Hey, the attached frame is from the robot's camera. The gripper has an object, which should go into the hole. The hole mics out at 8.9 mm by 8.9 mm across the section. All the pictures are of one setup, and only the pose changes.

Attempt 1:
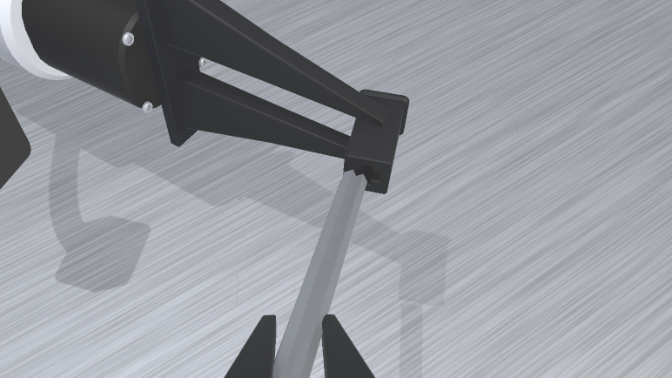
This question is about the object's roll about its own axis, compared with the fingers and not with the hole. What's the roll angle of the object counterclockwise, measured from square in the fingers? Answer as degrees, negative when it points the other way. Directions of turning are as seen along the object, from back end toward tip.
27

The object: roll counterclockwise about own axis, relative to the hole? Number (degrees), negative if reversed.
31
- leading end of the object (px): (353, 181)
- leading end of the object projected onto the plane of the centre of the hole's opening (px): (355, 173)

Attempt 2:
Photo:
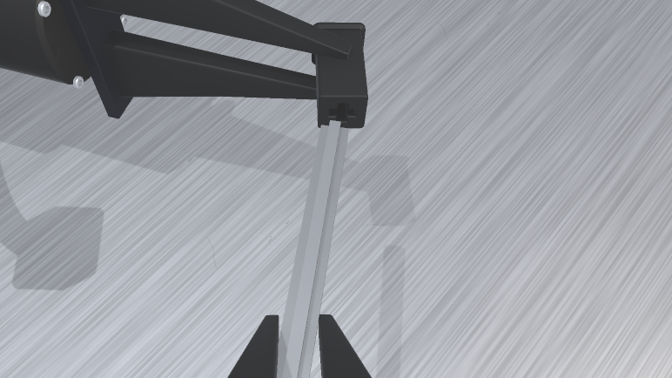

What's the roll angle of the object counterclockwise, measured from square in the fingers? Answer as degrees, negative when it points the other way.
0

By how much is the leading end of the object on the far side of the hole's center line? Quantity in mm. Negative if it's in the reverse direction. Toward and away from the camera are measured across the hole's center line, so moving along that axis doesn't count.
-6.5

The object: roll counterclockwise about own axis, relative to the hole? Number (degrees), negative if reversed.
0
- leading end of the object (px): (334, 130)
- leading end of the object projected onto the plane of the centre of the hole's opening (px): (333, 100)

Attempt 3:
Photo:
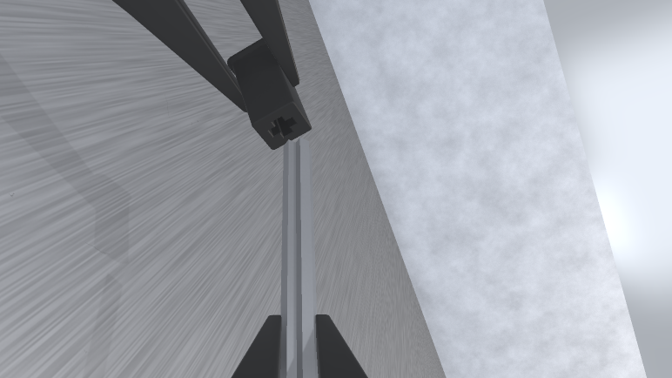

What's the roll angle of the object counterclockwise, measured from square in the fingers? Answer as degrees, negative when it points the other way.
-31

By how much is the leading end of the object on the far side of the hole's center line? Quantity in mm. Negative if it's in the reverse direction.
1.5

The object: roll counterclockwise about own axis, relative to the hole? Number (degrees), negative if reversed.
34
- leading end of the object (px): (297, 147)
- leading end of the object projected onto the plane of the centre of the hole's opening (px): (290, 128)

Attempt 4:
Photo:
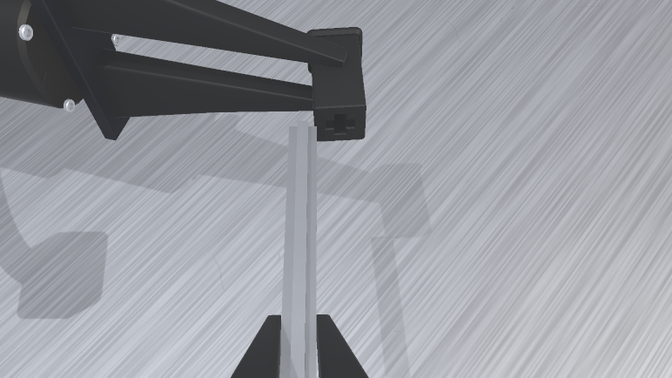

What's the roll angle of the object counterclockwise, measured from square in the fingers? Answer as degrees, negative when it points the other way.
1

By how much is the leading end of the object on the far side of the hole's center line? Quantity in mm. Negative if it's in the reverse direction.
1.2

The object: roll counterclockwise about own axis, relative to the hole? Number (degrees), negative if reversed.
-2
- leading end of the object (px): (303, 129)
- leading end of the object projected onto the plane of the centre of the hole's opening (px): (303, 129)
